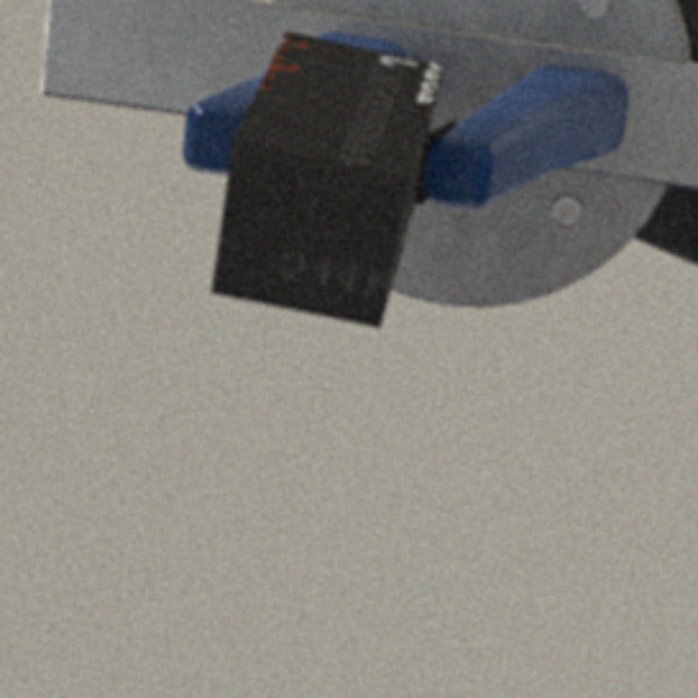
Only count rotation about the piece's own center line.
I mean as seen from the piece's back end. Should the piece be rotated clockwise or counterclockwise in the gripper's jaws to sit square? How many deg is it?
Clockwise, 6°

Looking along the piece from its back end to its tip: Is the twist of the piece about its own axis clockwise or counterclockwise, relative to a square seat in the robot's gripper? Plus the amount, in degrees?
Counterclockwise, 6°
